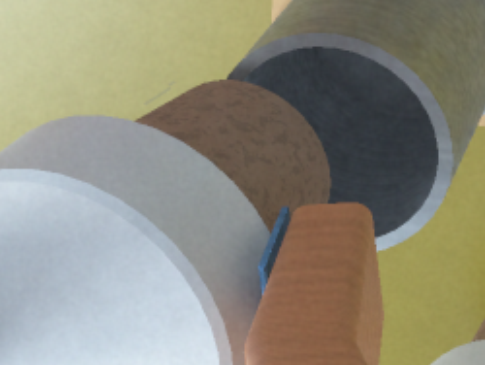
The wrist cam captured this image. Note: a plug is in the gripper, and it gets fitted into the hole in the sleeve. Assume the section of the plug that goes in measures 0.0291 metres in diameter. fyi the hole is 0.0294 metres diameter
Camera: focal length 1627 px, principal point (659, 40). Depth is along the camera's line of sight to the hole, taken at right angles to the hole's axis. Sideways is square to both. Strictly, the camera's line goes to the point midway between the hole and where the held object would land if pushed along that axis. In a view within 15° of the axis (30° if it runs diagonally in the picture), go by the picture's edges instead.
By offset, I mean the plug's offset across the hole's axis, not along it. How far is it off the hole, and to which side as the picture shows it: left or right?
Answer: 8.1 mm to the left
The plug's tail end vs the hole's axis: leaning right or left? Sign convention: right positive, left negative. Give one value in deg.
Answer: -7.2
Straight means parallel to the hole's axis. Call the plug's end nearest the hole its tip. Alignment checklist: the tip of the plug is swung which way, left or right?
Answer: right
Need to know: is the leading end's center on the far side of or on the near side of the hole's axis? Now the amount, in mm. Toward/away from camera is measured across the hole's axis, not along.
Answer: far side, 7.4 mm
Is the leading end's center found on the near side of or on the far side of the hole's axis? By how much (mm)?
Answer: far side, 7.4 mm
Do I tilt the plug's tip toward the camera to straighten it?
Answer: No.
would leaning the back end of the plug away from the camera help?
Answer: no
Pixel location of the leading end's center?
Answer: (246, 163)
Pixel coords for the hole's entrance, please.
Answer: (331, 147)
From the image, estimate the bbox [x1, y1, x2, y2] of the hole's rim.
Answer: [226, 46, 437, 242]
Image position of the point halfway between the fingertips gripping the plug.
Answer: (116, 280)
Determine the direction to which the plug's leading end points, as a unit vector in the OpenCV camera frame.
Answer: [0.26, -0.39, 0.88]
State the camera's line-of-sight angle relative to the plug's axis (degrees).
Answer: 40.5°
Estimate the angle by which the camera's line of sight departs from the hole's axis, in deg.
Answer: 30.9°
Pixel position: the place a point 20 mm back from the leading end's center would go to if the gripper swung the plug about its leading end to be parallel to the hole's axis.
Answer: (192, 236)
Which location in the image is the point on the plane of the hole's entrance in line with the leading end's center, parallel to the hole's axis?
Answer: (253, 152)
